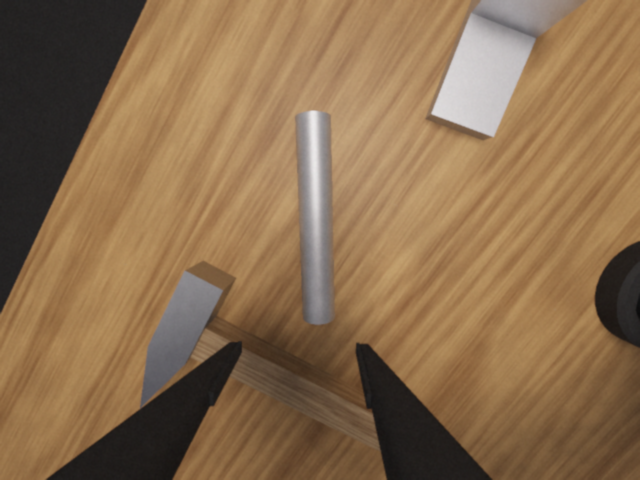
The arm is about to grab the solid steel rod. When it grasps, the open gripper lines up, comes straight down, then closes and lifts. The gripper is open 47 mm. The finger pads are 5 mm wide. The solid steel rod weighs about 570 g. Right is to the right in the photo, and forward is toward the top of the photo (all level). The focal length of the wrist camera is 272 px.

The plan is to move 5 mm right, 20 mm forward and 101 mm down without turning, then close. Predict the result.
It's held firmly, and lifts cleanly.
